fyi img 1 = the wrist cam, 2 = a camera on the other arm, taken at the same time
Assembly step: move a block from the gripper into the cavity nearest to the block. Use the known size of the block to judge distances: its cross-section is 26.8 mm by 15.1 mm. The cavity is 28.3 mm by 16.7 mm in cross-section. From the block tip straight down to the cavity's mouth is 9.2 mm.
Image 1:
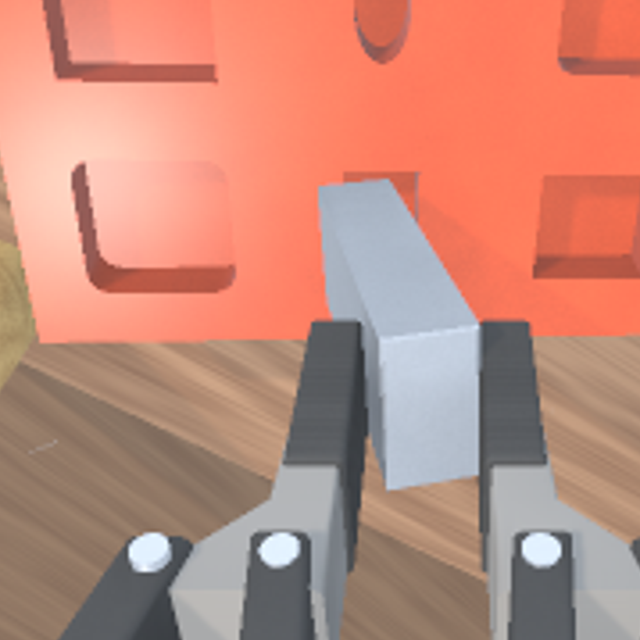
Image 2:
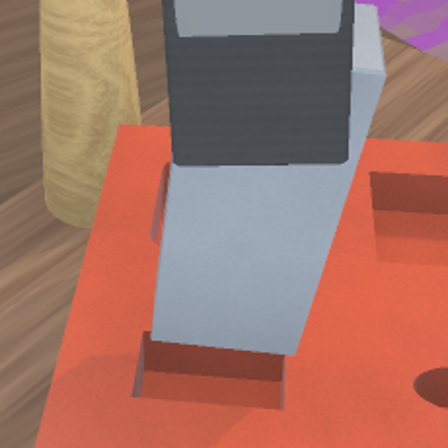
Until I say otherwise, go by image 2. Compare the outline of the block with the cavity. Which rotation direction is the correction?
Clockwise
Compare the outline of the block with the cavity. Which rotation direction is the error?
Counterclockwise
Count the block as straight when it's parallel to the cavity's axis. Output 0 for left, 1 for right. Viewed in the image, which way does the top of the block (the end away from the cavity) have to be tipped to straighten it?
0
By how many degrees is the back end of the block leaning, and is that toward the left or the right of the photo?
6°, toward the right.
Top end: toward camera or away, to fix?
away
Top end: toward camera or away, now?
toward
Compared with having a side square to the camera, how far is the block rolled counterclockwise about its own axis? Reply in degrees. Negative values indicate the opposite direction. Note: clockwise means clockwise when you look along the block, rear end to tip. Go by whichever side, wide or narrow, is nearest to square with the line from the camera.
9
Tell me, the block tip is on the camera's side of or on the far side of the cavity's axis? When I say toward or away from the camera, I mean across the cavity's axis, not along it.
far side
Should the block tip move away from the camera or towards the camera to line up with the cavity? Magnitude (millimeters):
5.3 mm towards
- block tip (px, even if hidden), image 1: [356, 240]
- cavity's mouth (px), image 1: [380, 228]
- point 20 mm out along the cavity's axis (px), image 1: [383, 273]
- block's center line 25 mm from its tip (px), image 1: [377, 288]
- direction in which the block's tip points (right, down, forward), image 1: [-0.25, -0.41, 0.88]
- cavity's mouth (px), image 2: [210, 368]
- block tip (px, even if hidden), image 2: [223, 315]
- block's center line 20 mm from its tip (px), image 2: [237, 250]
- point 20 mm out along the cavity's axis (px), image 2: [212, 293]
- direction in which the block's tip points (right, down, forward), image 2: [-0.08, 0.70, 0.71]
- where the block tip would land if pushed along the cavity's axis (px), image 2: [222, 348]
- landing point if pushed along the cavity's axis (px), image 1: [356, 221]
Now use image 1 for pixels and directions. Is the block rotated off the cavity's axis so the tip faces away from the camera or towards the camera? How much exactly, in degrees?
6 deg away
